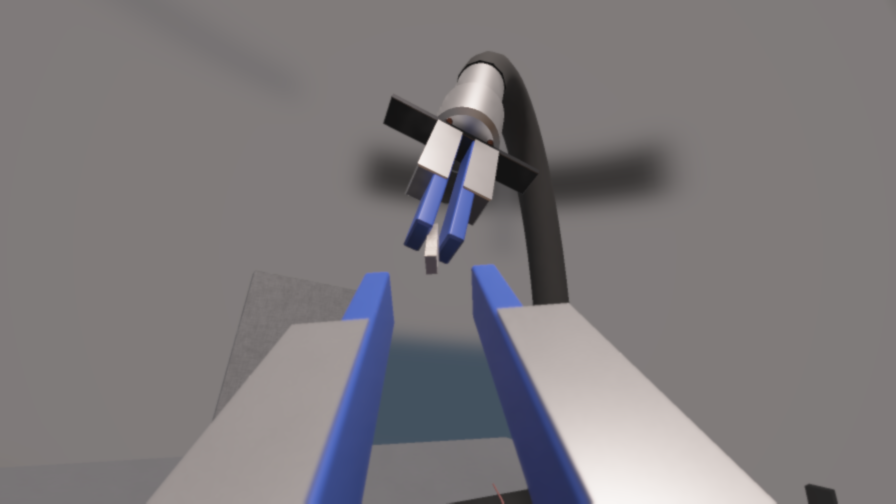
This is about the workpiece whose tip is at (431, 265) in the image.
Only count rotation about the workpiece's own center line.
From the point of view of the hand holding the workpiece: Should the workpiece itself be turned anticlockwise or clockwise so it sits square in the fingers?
Anticlockwise
